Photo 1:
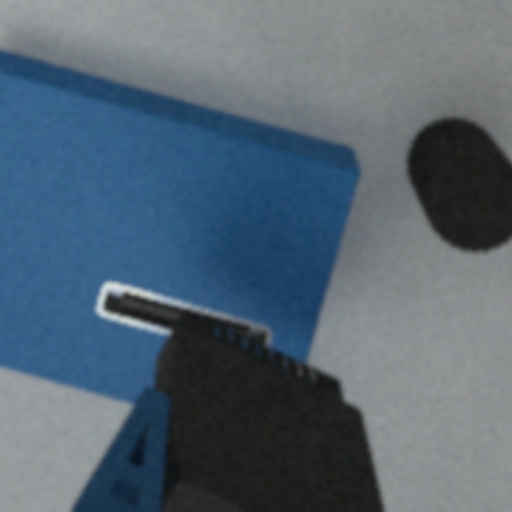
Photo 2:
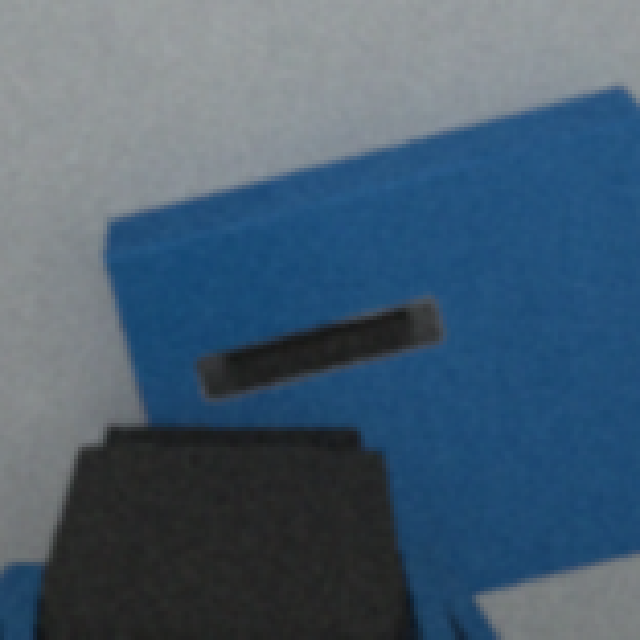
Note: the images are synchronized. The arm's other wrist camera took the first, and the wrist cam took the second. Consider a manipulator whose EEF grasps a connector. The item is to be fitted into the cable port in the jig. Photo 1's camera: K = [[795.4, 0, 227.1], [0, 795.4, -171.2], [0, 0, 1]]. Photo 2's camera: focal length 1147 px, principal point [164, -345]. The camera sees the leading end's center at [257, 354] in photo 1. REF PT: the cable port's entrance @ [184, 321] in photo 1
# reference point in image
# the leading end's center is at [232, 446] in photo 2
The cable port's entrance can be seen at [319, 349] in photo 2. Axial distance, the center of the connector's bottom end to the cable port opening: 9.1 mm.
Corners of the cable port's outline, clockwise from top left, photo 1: [106, 284], [270, 330], [262, 357], [99, 311]
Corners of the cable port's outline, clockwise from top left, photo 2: [196, 360], [433, 298], [444, 339], [207, 401]
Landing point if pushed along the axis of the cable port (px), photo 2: [229, 399]
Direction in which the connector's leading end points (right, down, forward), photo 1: [-0.03, -0.12, 0.99]
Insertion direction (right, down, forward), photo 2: [0.01, 0.00, 1.00]
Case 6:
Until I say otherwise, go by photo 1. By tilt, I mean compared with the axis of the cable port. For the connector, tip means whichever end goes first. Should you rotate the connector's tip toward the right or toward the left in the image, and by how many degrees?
Toward the right, 2°
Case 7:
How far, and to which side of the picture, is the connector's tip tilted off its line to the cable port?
2° to the left
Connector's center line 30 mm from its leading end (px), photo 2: [221, 628]
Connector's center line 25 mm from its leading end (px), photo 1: [267, 480]
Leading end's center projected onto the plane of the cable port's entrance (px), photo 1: [256, 323]
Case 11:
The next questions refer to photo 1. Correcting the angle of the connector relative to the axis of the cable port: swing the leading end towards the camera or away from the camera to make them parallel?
Away
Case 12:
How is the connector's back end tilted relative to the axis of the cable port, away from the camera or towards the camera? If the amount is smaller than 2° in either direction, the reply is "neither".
Away
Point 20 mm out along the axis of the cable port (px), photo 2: [340, 452]
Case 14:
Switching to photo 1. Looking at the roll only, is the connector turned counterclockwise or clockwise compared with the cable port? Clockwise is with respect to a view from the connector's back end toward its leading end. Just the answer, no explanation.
Clockwise
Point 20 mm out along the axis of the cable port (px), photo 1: [176, 395]
